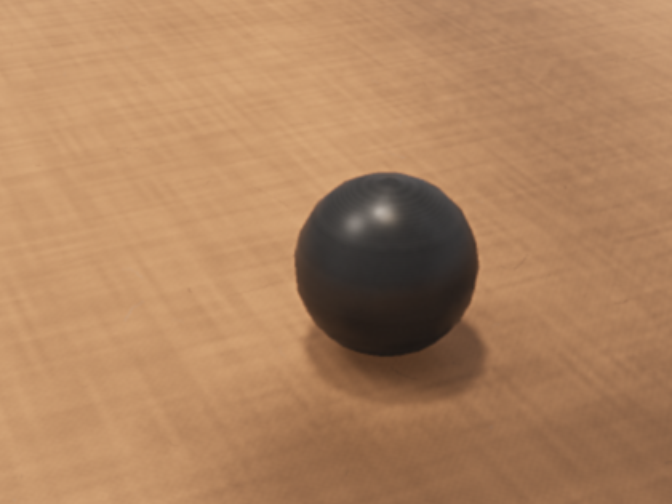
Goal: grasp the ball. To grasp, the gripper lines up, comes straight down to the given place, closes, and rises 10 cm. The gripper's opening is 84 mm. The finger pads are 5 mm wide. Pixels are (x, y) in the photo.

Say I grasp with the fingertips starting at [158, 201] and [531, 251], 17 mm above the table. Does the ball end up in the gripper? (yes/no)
no
